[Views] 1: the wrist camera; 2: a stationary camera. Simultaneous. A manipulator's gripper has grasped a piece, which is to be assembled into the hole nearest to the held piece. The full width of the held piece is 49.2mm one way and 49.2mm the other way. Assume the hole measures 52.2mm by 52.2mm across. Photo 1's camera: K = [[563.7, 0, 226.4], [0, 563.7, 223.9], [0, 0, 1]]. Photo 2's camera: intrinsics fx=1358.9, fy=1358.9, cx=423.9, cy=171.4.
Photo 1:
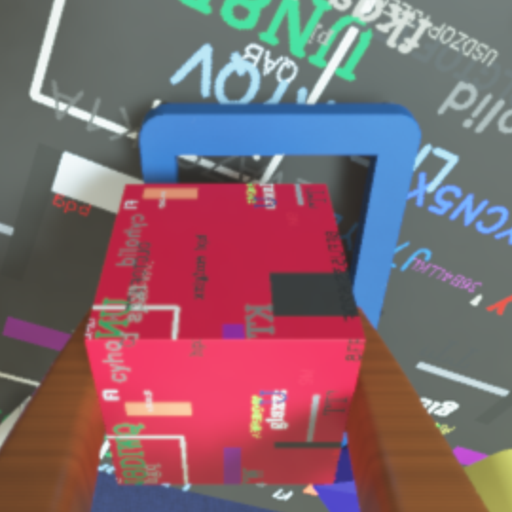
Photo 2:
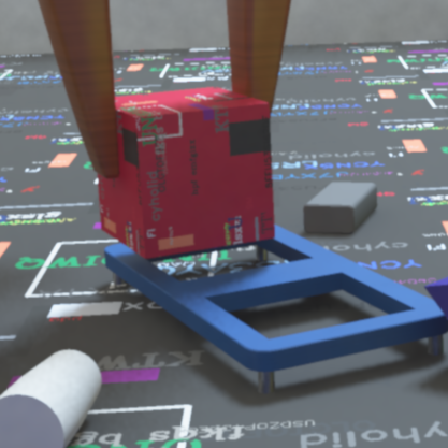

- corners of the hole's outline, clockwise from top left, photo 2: [130, 249], [255, 229], [313, 258], [179, 281]
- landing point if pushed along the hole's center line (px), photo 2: [188, 259]
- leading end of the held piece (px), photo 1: [225, 259]
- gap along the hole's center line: 10 mm
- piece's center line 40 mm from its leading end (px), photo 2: [180, 127]
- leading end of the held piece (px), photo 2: [186, 233]

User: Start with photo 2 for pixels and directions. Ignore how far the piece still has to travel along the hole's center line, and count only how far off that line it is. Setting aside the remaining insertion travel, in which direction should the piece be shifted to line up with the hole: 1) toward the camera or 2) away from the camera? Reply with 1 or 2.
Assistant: 2

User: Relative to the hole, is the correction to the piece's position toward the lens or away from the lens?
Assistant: Away from the lens
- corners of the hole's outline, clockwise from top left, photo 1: [174, 155], [378, 154], [351, 300], [184, 300]
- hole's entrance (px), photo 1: [271, 234]
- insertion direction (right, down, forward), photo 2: [0.02, 0.98, 0.21]
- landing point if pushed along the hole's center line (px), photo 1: [225, 236]
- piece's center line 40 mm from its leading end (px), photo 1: [225, 381]
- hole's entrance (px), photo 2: [220, 253]

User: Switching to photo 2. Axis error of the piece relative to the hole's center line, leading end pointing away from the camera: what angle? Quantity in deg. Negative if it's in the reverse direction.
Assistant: 0
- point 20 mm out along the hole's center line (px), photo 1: [276, 283]
